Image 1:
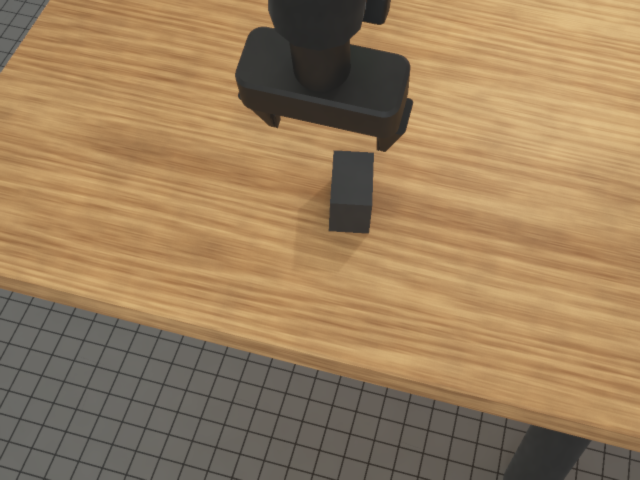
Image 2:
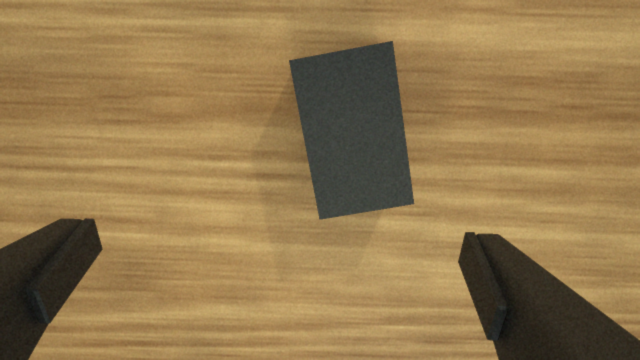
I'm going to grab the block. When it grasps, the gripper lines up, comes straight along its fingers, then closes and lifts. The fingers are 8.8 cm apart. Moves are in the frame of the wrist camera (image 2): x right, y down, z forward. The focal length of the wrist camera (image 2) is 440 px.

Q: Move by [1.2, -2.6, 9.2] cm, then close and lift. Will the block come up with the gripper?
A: Yes.
